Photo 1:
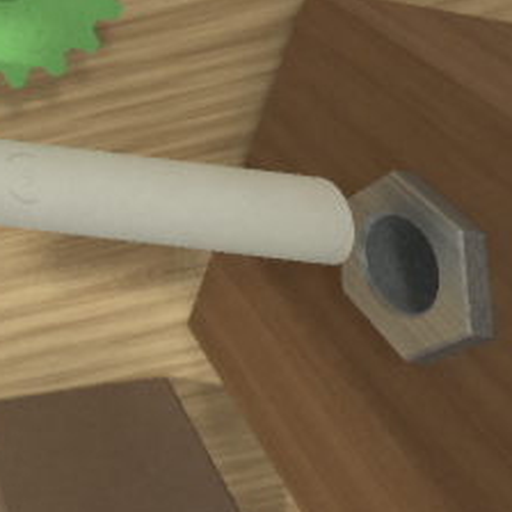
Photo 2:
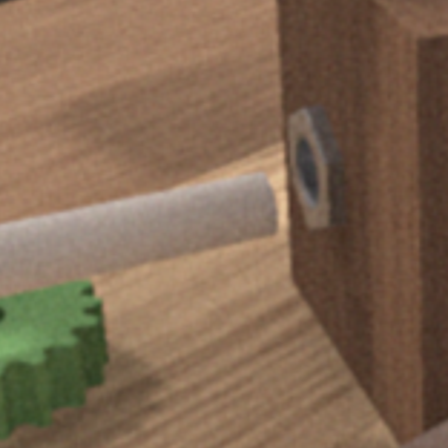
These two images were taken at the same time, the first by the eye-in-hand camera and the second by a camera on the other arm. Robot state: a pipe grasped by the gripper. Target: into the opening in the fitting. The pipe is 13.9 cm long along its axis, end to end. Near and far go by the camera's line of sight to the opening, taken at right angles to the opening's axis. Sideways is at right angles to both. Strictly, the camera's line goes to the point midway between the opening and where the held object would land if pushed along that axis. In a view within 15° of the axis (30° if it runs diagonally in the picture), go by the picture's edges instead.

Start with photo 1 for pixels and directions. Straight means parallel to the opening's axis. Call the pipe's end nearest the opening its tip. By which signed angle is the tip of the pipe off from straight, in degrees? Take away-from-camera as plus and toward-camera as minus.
-2°
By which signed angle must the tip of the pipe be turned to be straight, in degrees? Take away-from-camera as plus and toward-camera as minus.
+2°
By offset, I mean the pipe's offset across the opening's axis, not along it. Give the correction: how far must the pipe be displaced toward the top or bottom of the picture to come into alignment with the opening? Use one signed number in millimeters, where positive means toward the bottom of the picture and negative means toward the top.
+4.2 mm
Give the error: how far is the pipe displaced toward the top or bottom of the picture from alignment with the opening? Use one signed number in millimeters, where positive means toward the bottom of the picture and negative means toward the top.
-4.2 mm
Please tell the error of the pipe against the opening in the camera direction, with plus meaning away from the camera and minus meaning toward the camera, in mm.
+4.4 mm
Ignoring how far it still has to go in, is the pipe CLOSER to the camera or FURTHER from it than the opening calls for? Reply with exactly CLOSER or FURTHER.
FURTHER
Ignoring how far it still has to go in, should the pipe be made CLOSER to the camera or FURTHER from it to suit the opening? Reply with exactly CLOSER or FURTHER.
CLOSER
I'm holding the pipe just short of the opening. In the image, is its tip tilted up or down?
Up
